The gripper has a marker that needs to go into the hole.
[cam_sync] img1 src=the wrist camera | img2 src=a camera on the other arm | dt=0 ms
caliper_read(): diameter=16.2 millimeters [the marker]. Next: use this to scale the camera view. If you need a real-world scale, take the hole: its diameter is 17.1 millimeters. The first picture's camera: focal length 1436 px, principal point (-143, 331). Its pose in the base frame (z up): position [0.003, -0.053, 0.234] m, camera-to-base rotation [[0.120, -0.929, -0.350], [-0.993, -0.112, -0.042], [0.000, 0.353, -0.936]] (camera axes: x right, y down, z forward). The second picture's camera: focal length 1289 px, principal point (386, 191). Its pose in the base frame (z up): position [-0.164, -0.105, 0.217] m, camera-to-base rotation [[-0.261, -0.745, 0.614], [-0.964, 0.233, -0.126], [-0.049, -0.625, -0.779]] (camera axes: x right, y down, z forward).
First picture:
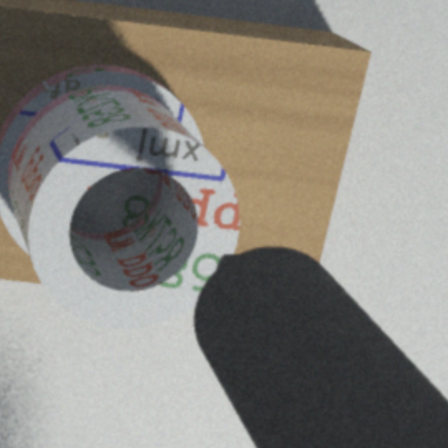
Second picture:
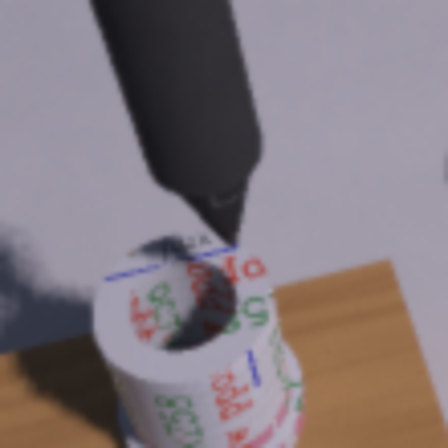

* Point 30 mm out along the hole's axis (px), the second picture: (144, 182)

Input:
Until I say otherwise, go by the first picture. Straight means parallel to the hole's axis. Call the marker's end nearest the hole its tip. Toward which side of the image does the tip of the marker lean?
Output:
Right

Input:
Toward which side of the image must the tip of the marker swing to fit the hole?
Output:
Left

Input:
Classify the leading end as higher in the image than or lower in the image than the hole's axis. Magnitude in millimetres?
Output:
0.5 mm lower

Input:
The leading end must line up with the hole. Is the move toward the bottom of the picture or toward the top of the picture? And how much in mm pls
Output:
0.5 mm up
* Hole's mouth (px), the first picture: (133, 230)
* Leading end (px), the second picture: (231, 243)
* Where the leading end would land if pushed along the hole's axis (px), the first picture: (205, 233)
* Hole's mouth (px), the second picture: (182, 304)
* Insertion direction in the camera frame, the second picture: [0.05, 0.62, 0.78]
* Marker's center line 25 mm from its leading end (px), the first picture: (275, 327)
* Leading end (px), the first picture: (225, 260)
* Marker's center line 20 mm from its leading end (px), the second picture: (206, 156)
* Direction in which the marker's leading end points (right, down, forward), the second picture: [0.08, 0.63, 0.78]
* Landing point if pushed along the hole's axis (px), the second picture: (241, 286)

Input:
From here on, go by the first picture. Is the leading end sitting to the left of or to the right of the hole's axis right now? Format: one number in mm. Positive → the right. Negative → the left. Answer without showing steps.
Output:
9.5

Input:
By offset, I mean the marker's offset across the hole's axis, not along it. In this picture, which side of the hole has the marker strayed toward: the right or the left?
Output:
It has strayed toward the right.
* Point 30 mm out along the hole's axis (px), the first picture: (181, 307)

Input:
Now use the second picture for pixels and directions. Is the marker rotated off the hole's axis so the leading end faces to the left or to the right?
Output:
Right

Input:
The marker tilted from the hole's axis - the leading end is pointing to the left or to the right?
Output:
Right
